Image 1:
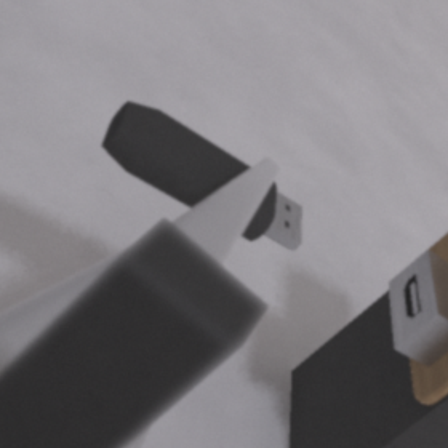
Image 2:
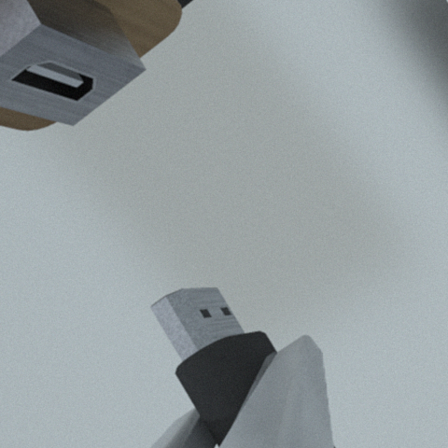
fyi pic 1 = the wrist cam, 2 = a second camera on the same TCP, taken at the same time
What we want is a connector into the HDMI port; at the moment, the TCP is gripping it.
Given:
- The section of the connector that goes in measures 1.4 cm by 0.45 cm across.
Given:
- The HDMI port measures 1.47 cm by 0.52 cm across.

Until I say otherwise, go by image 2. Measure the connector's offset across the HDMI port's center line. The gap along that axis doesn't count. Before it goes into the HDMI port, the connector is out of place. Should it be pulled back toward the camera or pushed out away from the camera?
Pushed out
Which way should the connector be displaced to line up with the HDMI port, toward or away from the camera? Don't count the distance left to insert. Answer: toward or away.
away
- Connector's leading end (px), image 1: (296,230)
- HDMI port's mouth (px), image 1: (411,297)
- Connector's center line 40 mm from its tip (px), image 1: (138,137)
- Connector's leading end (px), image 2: (188,295)
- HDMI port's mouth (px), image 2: (58,80)
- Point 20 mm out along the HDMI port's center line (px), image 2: (127,194)
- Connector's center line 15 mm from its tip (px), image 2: (242,385)
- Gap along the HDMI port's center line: 37.5 mm
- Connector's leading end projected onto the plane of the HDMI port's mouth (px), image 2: (57,78)
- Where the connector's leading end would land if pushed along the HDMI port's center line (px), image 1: (411,300)
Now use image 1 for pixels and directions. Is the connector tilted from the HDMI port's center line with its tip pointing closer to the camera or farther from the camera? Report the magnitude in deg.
0°
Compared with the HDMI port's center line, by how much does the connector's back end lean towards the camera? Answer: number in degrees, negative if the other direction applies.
0
